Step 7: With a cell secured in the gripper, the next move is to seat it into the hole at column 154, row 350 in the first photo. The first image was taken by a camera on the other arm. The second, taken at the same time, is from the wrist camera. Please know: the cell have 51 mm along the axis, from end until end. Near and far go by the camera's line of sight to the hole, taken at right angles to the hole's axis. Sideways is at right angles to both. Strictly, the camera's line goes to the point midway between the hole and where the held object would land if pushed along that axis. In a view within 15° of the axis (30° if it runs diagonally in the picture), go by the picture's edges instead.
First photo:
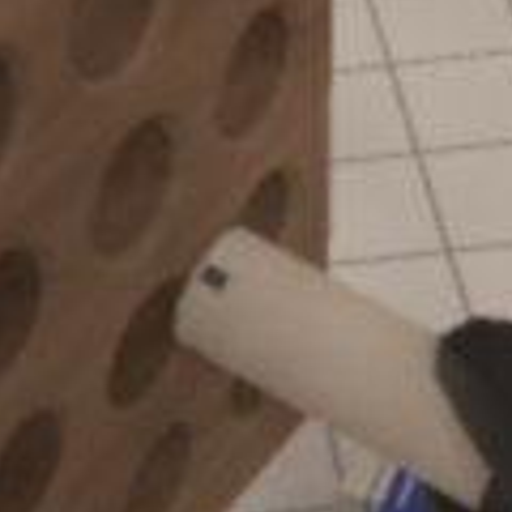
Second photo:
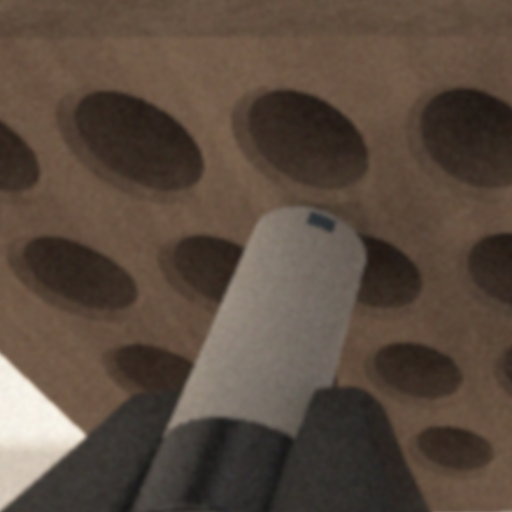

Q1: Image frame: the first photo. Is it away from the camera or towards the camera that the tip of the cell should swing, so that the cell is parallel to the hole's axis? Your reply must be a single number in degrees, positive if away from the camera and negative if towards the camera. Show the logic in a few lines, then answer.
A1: Tip at (209, 284)
20 mm back along its center line: (363, 369)
If it were straight, that would be at (365, 351)
The difference has a component of 7.2 px away from the camera
At about 3.25 px/mm, that's 7.2 / 3.25 = 2.2 mm
Its tail end leans asin(2.2 / 20) = 6° that way, so its tip points towards the camera
Final answer: 6
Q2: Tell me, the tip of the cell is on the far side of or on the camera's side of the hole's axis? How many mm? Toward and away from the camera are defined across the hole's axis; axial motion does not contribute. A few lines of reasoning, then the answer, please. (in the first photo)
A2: The first photo: tip at (209, 284), hole at (154, 350)
The second photo: tip at (311, 246), hole at (369, 278)
Let g be the gap along the axis, d the offset away from the first photo's camera, and s the offset downward in the first photo
s ≈ -9.1 mm
In the first photo it looks 2.5 mm out along the axis: 0.9 g + 0.44 d + 0.01 s = 2.5
In the second photo it looks -0.9 mm out along the axis: 0.73 g - 0.67 d + 0.16 s = -0.9
Solving: g = 2.1 mm, d = 1.5 mm
Final answer: 1.5 mm to the far side
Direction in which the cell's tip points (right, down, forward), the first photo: [-0.81, -0.48, 0.33]
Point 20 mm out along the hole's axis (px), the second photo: (323, 374)
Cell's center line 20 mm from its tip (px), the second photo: (278, 343)
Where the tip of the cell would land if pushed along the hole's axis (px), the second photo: (317, 237)
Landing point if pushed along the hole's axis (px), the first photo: (193, 277)
